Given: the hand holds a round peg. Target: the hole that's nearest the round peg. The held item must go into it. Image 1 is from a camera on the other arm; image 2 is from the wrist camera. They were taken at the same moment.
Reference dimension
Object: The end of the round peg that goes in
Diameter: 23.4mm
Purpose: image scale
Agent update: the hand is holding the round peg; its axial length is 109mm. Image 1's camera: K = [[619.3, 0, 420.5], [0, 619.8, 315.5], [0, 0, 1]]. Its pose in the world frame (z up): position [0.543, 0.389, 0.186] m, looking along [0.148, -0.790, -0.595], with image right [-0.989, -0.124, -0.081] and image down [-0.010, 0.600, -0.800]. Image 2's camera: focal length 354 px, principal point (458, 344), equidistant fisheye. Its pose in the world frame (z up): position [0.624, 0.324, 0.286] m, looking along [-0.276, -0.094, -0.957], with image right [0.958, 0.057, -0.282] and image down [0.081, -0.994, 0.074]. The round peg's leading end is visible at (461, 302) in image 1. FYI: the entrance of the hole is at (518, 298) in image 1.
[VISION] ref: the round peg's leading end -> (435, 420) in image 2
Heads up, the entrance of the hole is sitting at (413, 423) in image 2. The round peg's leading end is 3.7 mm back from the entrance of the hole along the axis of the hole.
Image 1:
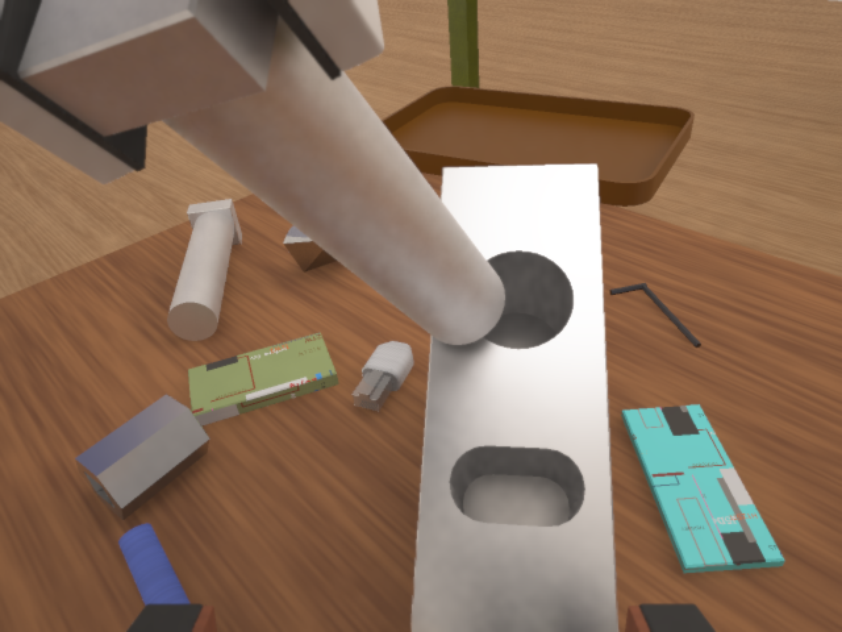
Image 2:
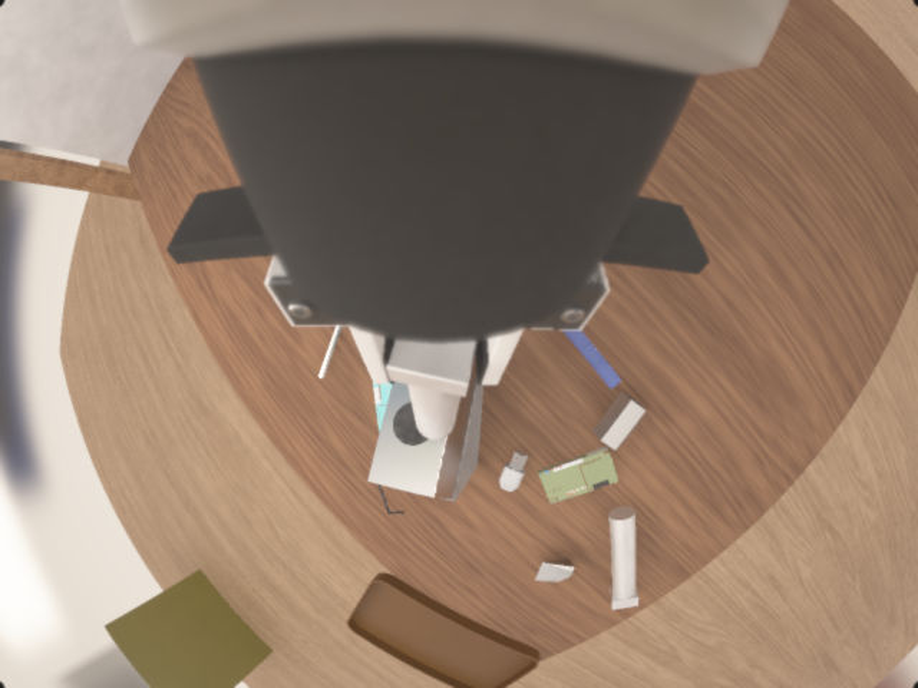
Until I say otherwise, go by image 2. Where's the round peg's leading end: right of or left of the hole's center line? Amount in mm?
Right, 15.0 mm
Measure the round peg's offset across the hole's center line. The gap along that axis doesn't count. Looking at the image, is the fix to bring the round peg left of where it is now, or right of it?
The fix is to bring it left.
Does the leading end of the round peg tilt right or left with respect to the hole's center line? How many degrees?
Left, 16 deg
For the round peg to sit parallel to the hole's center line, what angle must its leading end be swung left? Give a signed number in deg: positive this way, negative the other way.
-16
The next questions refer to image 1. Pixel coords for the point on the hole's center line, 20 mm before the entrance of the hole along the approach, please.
(519, 262)
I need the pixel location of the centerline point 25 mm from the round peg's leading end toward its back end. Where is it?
(423, 263)
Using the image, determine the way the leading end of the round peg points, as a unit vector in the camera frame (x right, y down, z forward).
[0.40, 0.33, 0.85]
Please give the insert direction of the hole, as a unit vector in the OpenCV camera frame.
[0.13, 0.39, 0.91]
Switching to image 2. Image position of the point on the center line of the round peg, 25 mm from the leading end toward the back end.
(435, 409)
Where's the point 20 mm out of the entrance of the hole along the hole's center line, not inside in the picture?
(402, 415)
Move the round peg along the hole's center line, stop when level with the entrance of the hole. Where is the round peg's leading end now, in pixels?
(436, 422)
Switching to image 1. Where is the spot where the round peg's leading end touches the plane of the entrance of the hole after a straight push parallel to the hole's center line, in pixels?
(462, 307)
